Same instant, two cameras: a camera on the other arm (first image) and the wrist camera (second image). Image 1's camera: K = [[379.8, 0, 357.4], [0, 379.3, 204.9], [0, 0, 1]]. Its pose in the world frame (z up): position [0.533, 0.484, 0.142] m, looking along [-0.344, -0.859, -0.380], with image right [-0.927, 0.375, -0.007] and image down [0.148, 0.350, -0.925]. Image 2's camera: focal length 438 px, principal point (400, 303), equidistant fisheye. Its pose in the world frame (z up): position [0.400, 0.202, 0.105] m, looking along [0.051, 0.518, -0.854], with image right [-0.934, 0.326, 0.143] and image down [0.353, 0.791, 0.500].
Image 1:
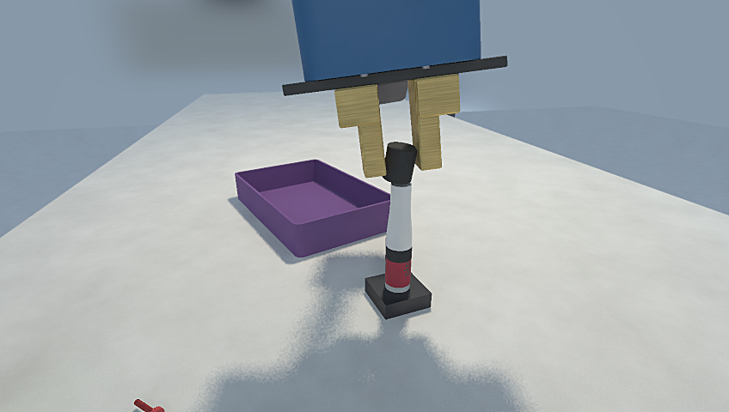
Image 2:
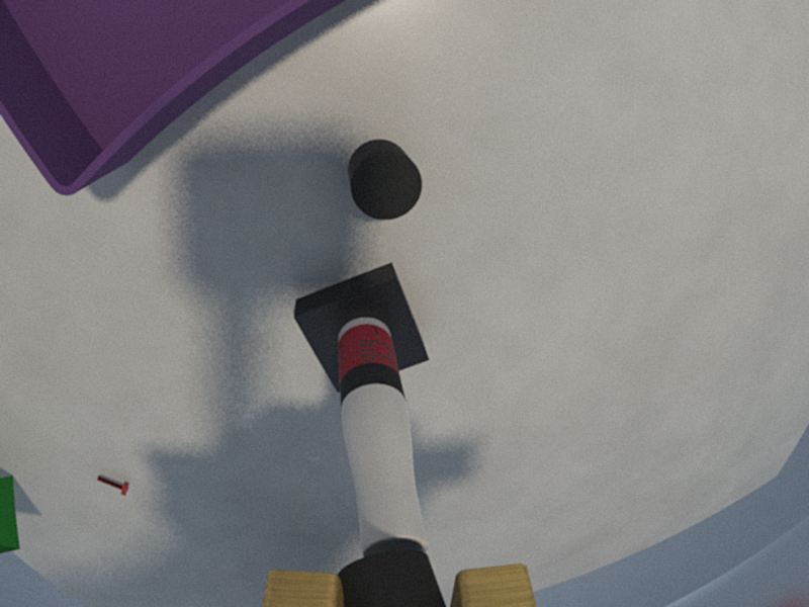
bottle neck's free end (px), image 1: (401, 183)
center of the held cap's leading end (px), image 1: (396, 178)
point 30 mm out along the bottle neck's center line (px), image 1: (403, 136)
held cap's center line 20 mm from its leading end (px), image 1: (402, 148)
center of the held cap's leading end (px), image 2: (382, 568)
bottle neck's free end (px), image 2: (395, 552)
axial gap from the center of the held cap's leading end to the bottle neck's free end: 3 mm
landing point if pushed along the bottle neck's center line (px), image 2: (380, 553)
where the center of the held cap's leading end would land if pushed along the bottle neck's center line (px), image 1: (396, 183)
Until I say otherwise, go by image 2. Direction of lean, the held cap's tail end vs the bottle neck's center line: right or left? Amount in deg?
right, 7°
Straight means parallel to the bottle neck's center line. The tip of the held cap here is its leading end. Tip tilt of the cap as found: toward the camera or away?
As found, the tip is tilted 5° toward the camera.
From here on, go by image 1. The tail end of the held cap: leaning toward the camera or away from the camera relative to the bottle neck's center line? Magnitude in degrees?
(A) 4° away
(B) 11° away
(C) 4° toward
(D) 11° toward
C
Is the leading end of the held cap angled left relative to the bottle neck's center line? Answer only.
yes
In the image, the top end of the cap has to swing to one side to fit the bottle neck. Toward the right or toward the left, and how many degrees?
Toward the left, 8°
